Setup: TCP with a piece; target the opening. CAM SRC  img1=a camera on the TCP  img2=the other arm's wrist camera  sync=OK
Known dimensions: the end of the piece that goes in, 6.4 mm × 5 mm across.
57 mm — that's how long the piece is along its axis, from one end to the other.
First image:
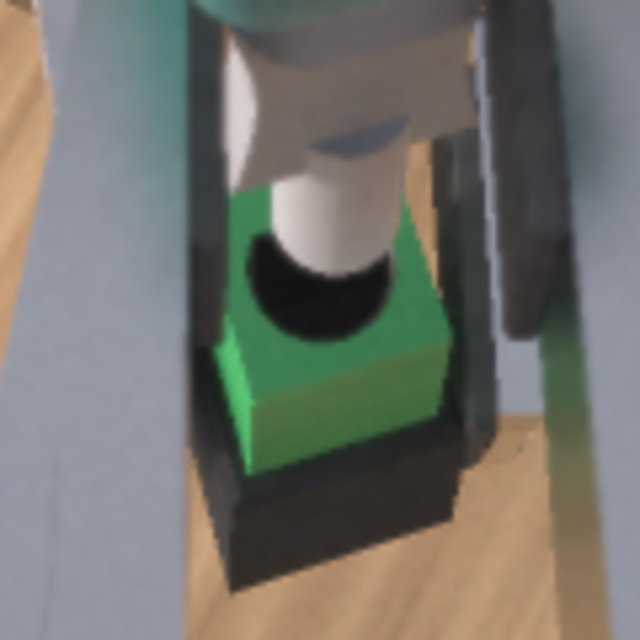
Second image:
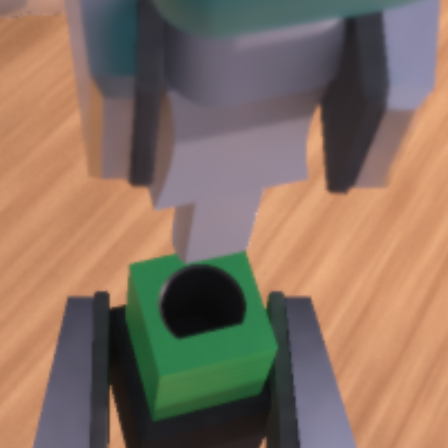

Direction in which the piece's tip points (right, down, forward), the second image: [-0.05, 0.56, 0.83]
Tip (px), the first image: (335, 210)
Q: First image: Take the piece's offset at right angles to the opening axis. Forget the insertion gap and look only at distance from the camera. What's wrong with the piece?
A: Too close to the camera.
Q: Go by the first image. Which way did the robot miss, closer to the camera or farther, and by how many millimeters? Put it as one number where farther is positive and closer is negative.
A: -1.2 mm
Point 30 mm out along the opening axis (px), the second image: (238, 140)
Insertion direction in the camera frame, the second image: [-0.05, 0.56, 0.83]
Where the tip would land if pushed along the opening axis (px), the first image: (328, 290)
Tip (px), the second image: (209, 238)
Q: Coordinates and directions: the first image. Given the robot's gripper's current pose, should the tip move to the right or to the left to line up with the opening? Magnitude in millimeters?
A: 0.5 mm left
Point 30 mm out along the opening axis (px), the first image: (340, 30)
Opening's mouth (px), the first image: (321, 266)
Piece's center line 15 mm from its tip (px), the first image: (346, 89)
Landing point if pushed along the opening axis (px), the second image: (198, 291)
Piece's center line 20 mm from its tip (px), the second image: (235, 114)
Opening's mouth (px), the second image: (202, 304)
